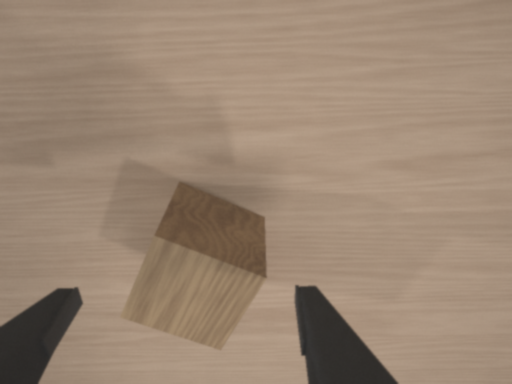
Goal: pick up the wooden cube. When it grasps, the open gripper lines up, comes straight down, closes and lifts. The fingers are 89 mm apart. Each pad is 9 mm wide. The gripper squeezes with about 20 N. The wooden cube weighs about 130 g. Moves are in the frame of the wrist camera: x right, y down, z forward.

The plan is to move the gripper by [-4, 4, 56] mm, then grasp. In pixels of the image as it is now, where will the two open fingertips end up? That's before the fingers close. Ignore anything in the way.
[121, 273] and [276, 272]

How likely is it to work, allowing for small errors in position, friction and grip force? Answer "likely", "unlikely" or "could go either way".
likely

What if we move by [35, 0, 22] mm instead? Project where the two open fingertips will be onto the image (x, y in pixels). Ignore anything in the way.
[176, 281] and [362, 279]

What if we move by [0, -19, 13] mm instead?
[95, 245] and [291, 243]
